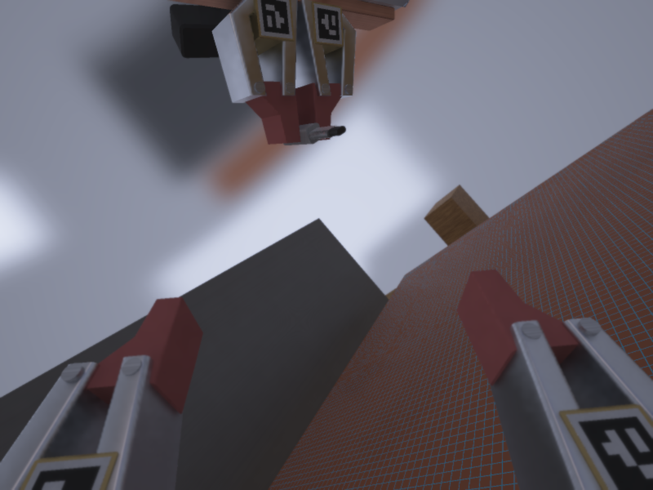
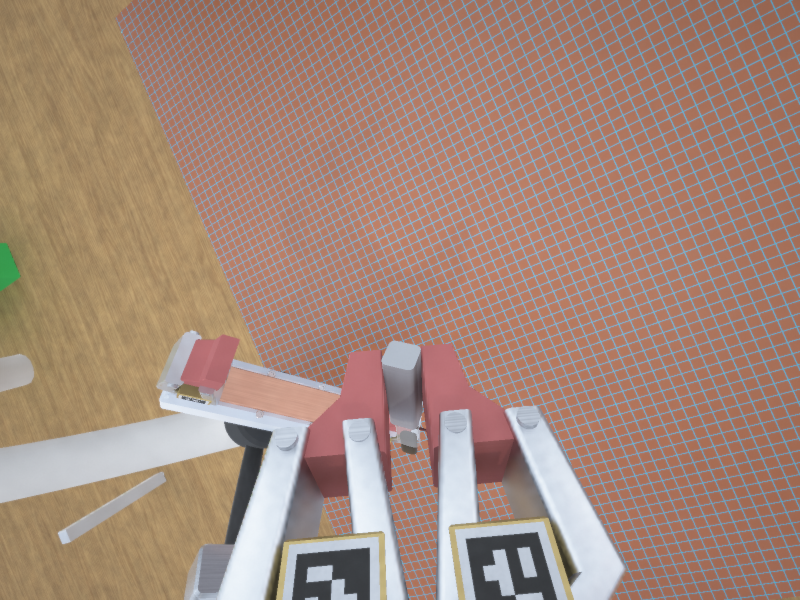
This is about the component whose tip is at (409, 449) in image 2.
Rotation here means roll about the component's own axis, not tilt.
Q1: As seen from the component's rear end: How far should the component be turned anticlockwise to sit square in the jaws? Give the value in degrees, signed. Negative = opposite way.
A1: 23

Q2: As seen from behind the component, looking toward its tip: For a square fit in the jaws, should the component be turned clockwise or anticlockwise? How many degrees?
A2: anticlockwise, 23 degrees
